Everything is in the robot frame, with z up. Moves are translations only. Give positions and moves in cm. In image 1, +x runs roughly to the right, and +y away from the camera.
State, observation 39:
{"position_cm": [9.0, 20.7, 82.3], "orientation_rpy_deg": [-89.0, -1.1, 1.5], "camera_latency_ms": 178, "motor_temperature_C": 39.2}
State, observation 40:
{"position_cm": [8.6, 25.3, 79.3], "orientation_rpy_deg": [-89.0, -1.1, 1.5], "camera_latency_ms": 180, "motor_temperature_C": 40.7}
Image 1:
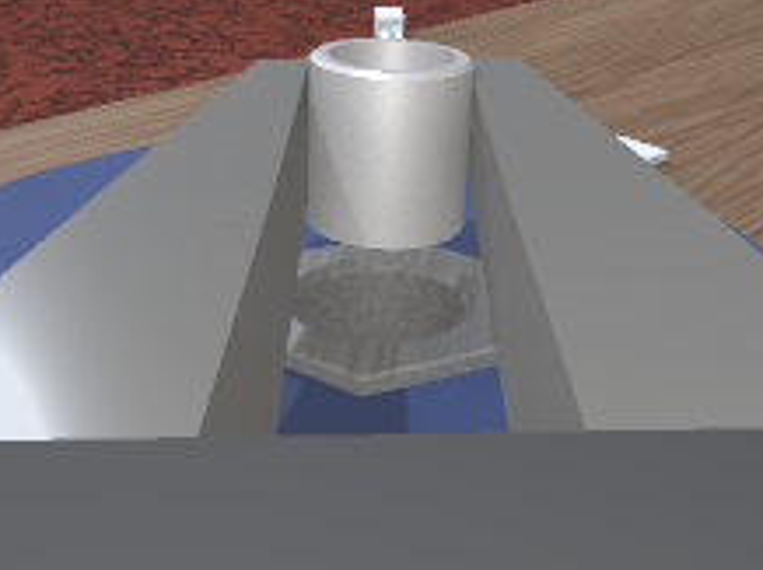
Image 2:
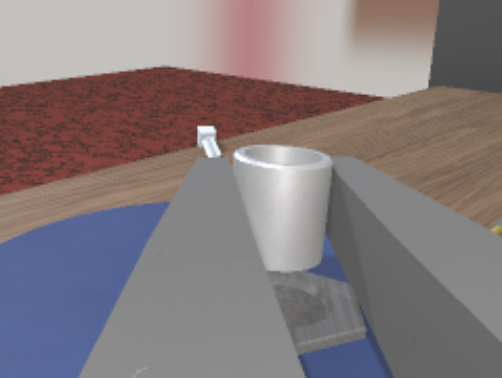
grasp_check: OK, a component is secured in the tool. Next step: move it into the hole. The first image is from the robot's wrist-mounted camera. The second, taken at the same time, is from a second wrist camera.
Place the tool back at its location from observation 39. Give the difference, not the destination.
[0.4, -4.6, 3.0]

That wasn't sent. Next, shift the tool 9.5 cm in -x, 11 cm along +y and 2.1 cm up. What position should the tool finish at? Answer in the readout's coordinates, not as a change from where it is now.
[-0.9, 36.3, 81.4]
